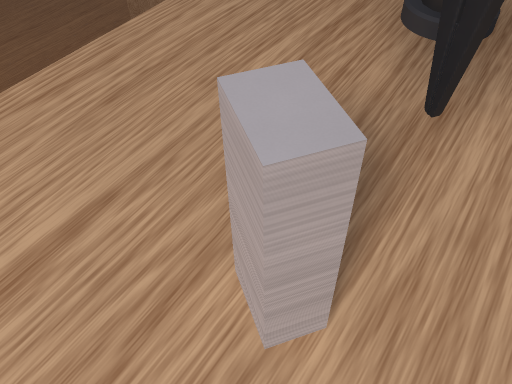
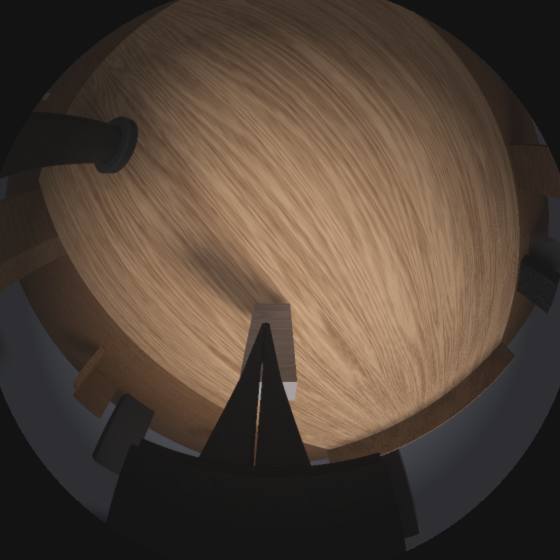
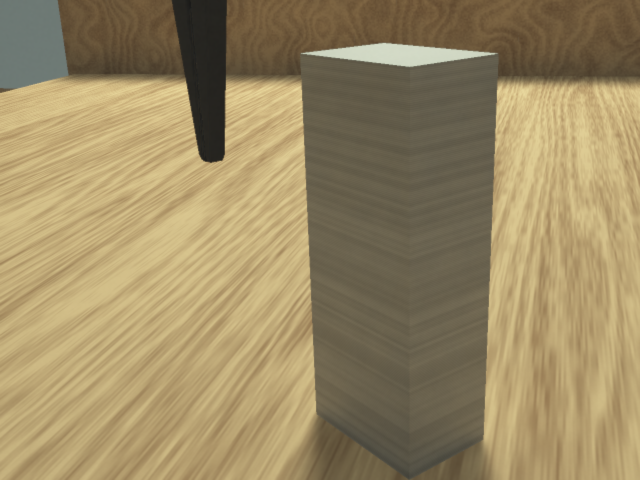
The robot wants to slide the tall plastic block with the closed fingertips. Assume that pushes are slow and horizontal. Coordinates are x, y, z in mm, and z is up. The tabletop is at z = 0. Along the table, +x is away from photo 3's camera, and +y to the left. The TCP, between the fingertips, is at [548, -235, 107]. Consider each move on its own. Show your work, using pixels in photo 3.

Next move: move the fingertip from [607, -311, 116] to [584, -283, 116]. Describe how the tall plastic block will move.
Center of mass: [396, 256]
Path: [469, 79] to [387, 94]
The push is 116 mm up, and the edge of the base is 17 mm past the center of mass.
Tipping takes table friction over about 0.1, and most tables have more.
Answer: It starts to tip over.

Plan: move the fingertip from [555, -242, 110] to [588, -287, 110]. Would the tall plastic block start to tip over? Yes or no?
Center of mass: [396, 256]
Path: [243, 141] to [399, 112]
The push is 110 mm up, and the edge of the base is 17 mm past the center of mass.
Tipping takes table friction over about 0.2, and most tables have more.
Answer: Yes
